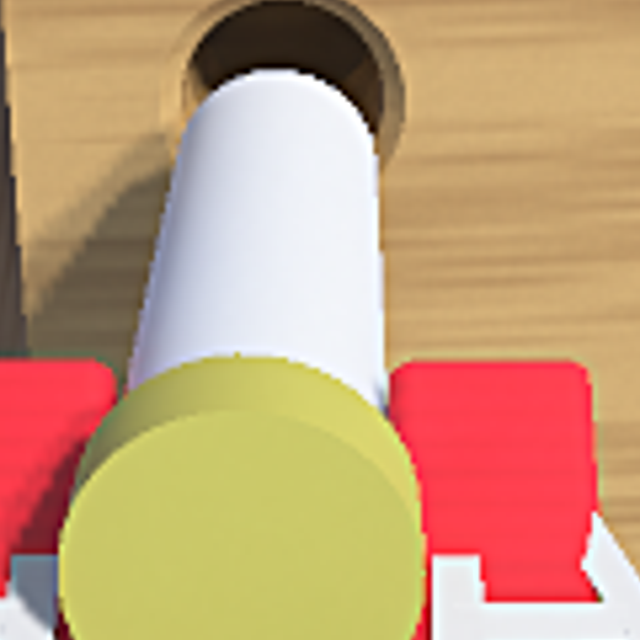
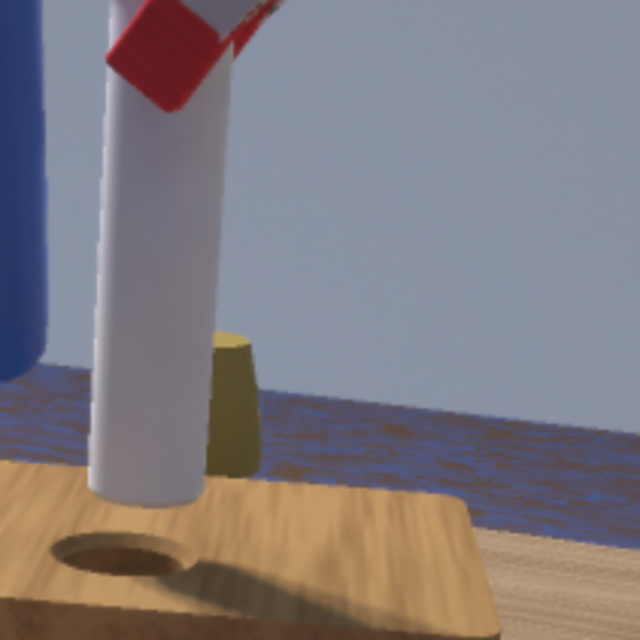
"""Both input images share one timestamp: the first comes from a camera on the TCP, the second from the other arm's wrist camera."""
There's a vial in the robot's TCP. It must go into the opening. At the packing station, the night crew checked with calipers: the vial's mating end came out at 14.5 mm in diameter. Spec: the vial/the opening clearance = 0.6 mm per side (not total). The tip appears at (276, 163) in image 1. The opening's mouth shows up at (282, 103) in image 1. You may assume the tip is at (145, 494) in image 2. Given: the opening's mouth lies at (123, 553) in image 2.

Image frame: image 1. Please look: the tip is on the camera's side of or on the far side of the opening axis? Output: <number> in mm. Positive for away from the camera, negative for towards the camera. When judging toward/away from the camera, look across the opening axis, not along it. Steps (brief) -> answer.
Image 1: tip at (276, 163), opening at (282, 103)
Image 2: tip at (145, 494), opening at (123, 553)
Let g be the gap along the axis, d the offset away from image 1's camera, and s the offset to the right in image 1
s ≈ 0.0 mm
In image 1 it looks 4.4 mm out along the axis: 0.27 g + 0.96 d = 4.4
In image 2 it looks 7.5 mm out along the axis: 0.96 g - 0.06 d + 0.29 s = 7.5
Solving: g = 8.0 mm, d = 2.3 mm
Final answer: +2.3
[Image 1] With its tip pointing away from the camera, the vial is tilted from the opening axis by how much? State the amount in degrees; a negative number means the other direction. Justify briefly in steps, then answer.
Tip at (276, 163)
50 mm back along its center line: (253, 432)
If it were straight, that would be at (253, 432)
The difference has a component of 0.5 px away from the camera
At about 16.96 px/mm, that's 0.5 / 16.96 = 0.0 mm
Its rear end leans asin(0.0 / 50) = 0° that way
Final answer: 0
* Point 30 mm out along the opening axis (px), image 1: (271, 227)
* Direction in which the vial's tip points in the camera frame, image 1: [0.00, -0.25, 0.97]
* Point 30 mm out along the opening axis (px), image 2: (136, 317)
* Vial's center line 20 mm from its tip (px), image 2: (154, 335)
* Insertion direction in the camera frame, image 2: [-0.04, 0.96, 0.28]
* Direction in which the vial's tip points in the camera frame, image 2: [-0.04, 0.96, 0.28]
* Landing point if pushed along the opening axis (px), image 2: (142, 555)
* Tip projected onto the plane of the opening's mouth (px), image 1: (279, 132)
